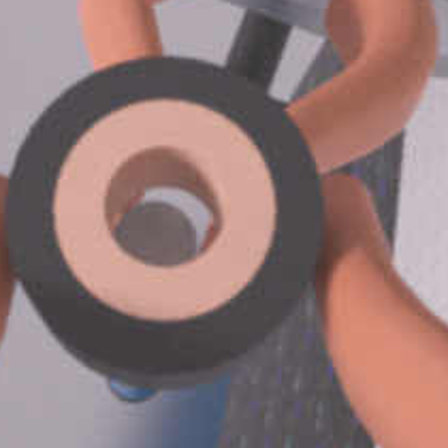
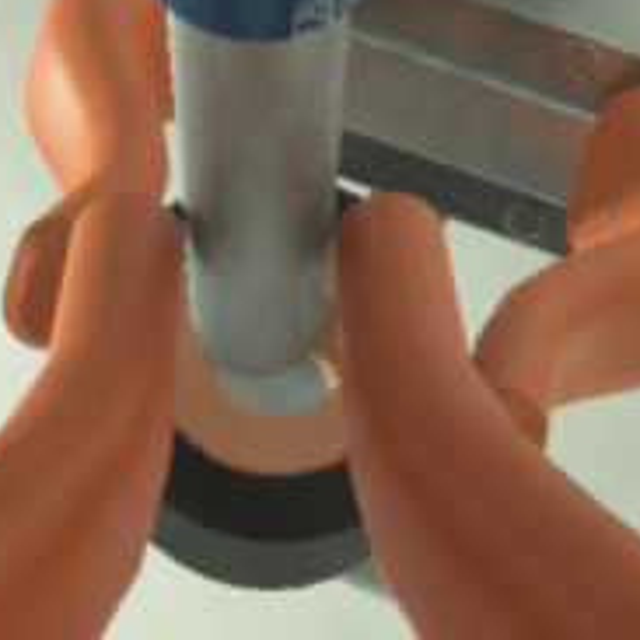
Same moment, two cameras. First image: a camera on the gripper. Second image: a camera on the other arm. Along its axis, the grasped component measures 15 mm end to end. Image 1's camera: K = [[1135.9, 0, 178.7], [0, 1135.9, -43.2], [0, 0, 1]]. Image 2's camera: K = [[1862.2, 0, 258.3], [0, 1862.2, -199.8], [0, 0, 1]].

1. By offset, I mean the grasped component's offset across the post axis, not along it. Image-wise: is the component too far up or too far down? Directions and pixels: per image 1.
Too far down
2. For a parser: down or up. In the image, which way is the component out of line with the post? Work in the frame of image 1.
down
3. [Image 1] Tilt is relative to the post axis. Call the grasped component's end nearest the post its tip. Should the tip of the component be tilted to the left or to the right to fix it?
The tip should be tilted to the left.
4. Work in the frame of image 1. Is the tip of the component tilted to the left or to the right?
The tip is tilted to the right.
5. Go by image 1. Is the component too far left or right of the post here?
right
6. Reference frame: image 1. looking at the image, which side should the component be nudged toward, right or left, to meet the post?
left
